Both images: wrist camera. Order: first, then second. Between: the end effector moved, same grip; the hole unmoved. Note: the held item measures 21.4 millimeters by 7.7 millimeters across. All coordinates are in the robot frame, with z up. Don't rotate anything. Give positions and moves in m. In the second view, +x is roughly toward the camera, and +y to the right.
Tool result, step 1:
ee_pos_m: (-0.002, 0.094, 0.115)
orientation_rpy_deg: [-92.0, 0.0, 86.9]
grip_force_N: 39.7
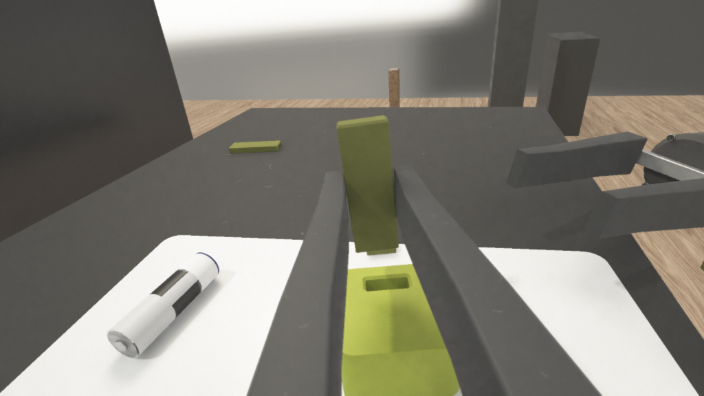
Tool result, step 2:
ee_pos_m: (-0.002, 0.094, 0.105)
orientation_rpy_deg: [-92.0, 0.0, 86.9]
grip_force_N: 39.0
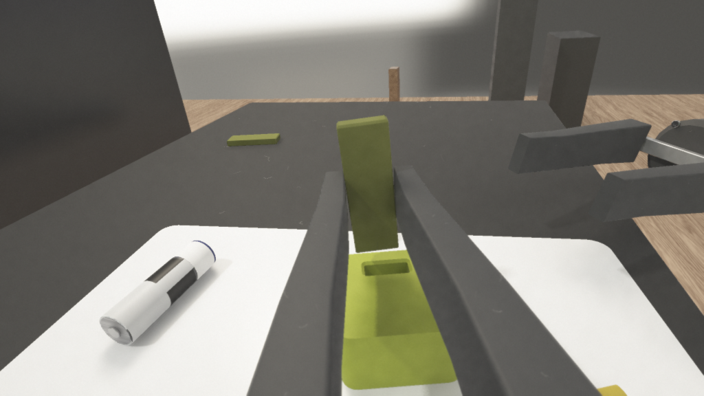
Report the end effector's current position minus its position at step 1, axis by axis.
(0.000, 0.000, -0.010)
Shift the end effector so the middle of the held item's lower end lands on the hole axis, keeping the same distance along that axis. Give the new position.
(0.000, 0.098, 0.105)
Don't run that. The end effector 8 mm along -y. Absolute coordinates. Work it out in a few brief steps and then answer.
Now at (-0.002, 0.094, 0.105)
Move by (0.000, -0.008, 0.000)
x: -0.002 + 0.000 = -0.002
y: 0.094 - 0.008 = 0.086
z: 0.105 + 0.000 = 0.105
=> (-0.002, 0.086, 0.105)
